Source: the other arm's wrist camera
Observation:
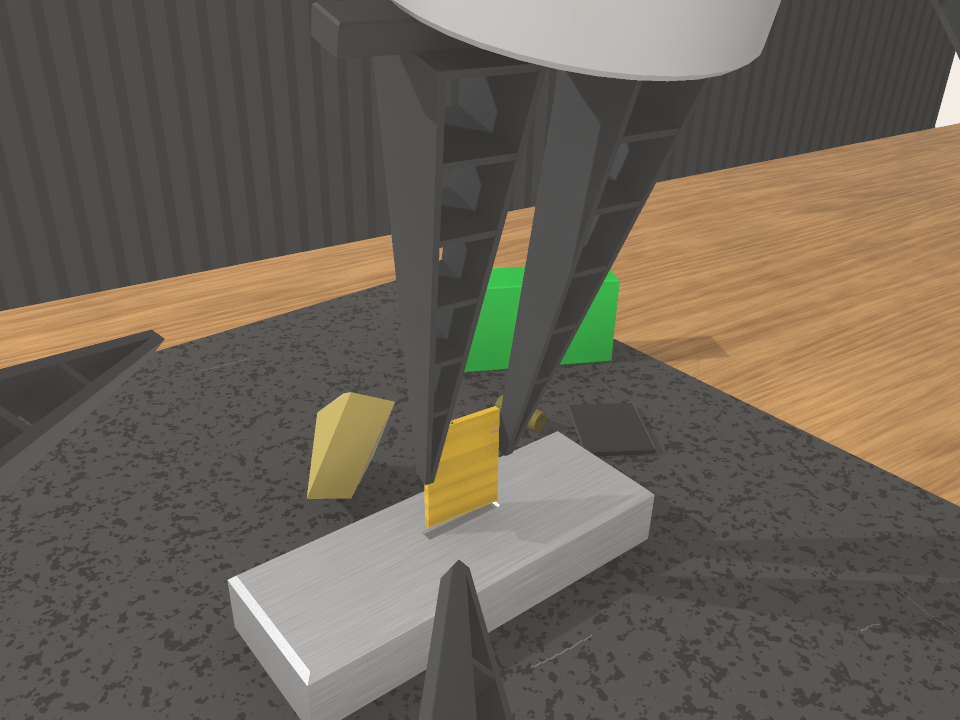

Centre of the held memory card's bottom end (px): (462, 512)
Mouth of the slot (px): (461, 518)
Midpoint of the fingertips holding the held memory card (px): (465, 462)
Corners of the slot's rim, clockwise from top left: (424, 532), (491, 500), (497, 505), (430, 538)
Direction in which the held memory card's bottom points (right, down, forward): [-0.01, 0.89, 0.45]
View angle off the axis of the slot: 50.8 degrees
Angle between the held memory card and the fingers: 15.6 degrees
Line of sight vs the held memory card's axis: 53.4 degrees
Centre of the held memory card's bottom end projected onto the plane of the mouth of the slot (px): (462, 518)
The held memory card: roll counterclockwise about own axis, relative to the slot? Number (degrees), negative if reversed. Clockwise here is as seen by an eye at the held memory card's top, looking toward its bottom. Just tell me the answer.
-4.4
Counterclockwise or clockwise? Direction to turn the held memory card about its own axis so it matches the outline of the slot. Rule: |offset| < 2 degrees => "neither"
Counterclockwise
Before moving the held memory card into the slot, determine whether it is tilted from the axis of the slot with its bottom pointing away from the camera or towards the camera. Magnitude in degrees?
Towards, 2.2 degrees
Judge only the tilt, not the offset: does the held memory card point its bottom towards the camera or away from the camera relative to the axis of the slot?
Towards
